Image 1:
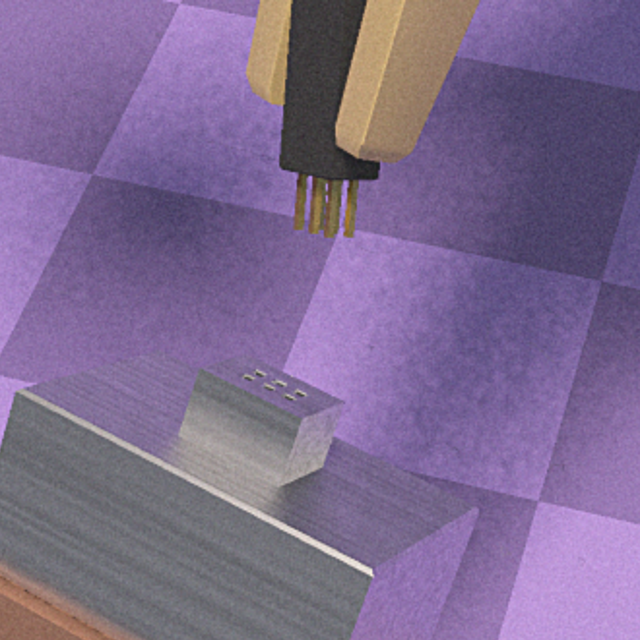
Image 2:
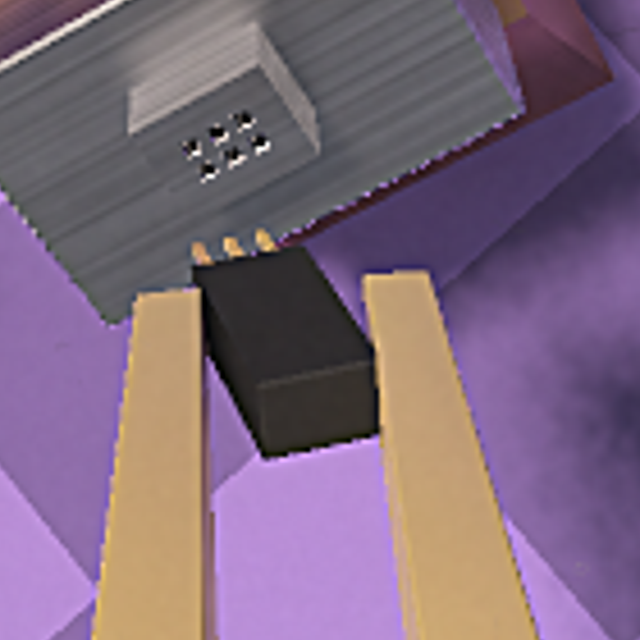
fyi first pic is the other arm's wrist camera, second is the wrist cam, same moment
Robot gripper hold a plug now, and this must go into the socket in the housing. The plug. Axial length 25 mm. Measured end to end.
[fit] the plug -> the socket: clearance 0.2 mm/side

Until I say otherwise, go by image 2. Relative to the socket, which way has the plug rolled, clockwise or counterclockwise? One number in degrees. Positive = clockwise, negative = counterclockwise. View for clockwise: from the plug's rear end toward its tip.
27
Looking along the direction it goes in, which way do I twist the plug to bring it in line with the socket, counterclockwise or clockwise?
Twist it 27° counterclockwise.
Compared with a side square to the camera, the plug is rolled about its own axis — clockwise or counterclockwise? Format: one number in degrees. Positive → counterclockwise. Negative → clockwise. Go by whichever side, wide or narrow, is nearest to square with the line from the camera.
-22
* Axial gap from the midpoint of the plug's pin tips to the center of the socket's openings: 17.2 mm
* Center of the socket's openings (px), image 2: (224,145)
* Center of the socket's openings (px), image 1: (273,385)
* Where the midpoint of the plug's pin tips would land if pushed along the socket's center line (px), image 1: (273,385)
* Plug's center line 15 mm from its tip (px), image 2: (283,344)
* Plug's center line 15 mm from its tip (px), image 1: (336,83)
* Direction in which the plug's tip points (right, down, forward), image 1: [-0.09, 0.96, 0.25]
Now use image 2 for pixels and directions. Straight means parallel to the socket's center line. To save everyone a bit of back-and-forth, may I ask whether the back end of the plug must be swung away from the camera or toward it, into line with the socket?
Away
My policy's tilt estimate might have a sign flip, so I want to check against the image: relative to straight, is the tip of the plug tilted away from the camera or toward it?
The tip is tilted away from the camera.
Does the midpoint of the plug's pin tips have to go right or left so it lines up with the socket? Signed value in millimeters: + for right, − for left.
0.0
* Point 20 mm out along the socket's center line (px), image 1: (332,207)
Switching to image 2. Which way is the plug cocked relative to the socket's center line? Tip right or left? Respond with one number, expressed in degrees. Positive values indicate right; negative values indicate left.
-13
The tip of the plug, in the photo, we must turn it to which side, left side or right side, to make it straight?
right
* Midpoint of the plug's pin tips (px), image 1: (323,233)
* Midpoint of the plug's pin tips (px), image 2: (230,256)
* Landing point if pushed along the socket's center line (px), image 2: (224,145)
